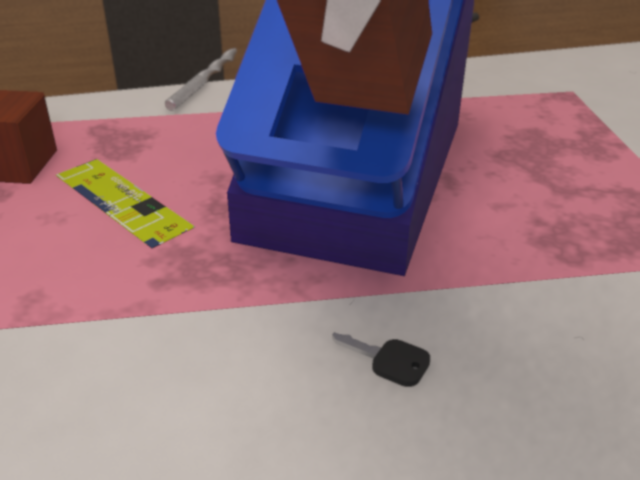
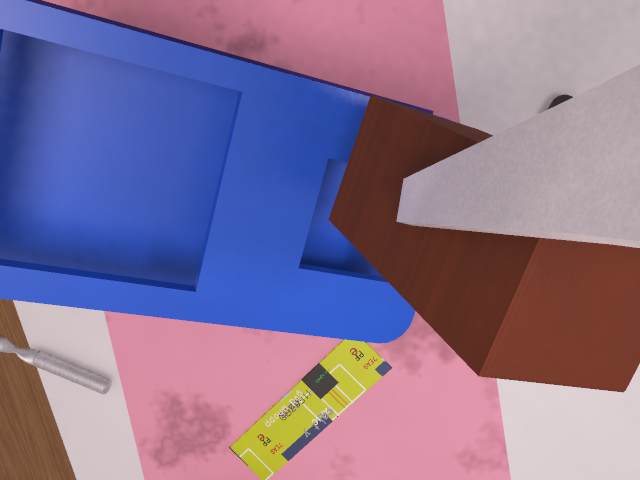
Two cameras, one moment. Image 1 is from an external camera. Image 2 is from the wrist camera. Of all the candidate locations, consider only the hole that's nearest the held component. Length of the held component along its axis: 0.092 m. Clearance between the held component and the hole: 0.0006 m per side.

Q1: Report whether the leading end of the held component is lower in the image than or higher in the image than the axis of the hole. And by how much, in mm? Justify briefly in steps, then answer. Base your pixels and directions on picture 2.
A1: Tip at [402, 172], hole at [365, 224]
Gap along the axis ≈ 26.2 mm
Pushed straight in, it lands at [373, 157]
Its miss has a component of 66.4 px toward the top of the picture
Scale that way ≈ 2.61 px/mm
Offset = 66.4 / 2.61 = 25.4 mm
Answer: 25.4 mm higher

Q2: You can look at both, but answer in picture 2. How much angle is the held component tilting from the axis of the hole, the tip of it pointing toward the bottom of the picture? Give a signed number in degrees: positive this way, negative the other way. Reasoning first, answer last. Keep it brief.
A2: Tip at [402, 172]
50 mm back along its center line: [486, 227]
If it were straight, that would be at [482, 214]
The difference has a component of 13.4 px toward the bottom of the picture
At about 3.73 px/mm, that's 13.4 / 3.73 = 3.6 mm
Its back end leans asin(3.6 / 50) = 4° that way, so its tip points toward the top of the picture
Answer: -4

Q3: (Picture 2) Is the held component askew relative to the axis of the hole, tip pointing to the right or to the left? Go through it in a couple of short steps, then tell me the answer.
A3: Tip at [402, 172]
50 mm back along its center line: [486, 227]
If it were straight, that would be at [482, 214]
The difference has a component of 5.6 px to the right
At about 3.45 px/mm, that's 5.6 / 3.45 = 1.6 mm
Its back end leans asin(1.6 / 50) = 2° that way, so its tip points to the left
Answer: Left

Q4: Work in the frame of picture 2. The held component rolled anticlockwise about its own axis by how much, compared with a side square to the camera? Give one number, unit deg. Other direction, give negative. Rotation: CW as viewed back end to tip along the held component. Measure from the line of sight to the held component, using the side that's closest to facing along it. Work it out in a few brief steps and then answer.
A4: Across its tip, its midline runs from [383, 227] to [423, 115]
Square to the camera, that would run from [370, 222] to [436, 121]
So it's rolled about 15° anticlockwise
Answer: 15

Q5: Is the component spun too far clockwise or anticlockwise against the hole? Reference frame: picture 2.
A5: clockwise

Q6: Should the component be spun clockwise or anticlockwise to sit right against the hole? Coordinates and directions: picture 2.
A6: anticlockwise
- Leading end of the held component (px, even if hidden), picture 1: [374, 69]
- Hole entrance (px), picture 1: [324, 105]
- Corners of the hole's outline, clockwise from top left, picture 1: [294, 64], [378, 75], [356, 150], [268, 136]
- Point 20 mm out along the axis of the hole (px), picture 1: [318, 78]
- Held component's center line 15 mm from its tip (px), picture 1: [369, 47]
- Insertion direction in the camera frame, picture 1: [0.14, 0.43, 0.89]
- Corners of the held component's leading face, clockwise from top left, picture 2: [371, 98], [472, 131], [430, 237], [331, 215]
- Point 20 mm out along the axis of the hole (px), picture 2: [385, 241]
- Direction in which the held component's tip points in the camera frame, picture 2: [-0.34, -0.37, 0.87]
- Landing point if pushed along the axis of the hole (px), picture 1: [378, 105]
